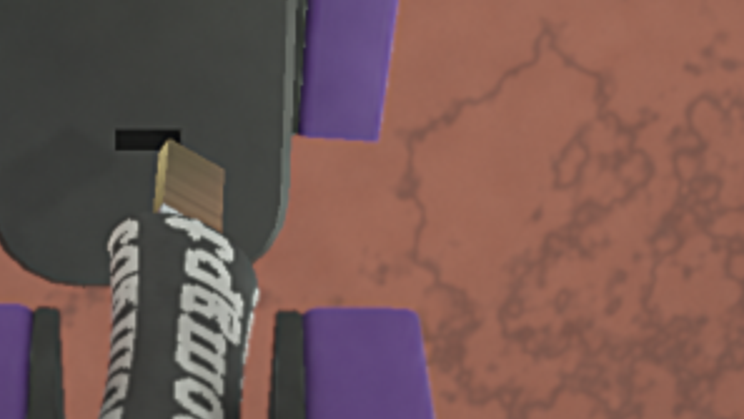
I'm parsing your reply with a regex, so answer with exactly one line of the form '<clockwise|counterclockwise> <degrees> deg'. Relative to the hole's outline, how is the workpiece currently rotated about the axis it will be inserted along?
clockwise 30 deg
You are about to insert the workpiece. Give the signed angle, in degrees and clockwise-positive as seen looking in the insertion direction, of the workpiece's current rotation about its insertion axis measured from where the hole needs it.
+30°
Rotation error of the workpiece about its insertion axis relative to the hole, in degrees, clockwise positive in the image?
+30
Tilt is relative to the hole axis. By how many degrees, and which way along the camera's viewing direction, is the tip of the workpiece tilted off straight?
4° toward the camera
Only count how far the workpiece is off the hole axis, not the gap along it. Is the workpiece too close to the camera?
Yes.
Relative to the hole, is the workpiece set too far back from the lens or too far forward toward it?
Too far forward toward the lens, 3 mm.
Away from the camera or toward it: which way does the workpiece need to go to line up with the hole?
away
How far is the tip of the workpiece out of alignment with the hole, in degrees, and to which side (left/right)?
6 degrees, right
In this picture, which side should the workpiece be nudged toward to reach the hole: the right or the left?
It should be nudged toward the left.
